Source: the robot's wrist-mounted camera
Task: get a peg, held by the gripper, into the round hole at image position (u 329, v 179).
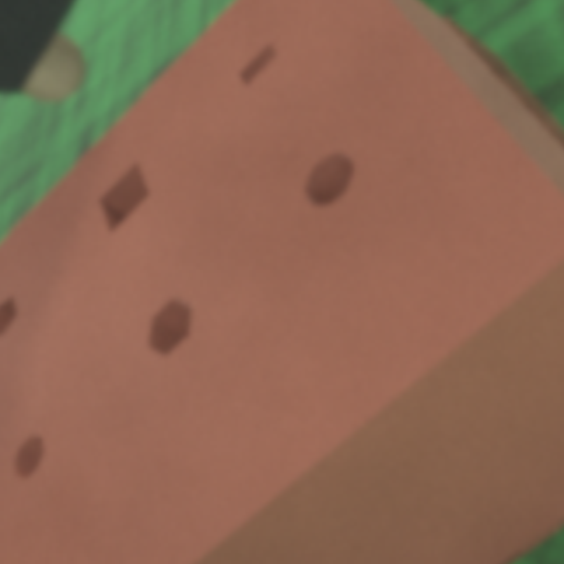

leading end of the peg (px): (76, 78)
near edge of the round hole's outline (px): (345, 190)
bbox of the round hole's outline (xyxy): [305, 152, 353, 205]
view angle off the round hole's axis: 51°
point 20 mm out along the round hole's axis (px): (194, 82)
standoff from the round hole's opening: 38.3 mm
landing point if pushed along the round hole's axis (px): (377, 284)

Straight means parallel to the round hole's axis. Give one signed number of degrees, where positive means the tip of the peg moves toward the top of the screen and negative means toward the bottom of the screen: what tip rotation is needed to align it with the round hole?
-8

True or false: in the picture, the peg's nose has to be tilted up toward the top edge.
False

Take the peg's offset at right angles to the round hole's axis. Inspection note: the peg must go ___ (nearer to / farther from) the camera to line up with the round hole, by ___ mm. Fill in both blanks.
Farther from, 14.6 mm

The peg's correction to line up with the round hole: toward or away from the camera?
Away

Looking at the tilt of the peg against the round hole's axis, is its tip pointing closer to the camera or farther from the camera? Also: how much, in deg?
farther, 9°

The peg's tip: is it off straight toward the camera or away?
Away, by 9°.
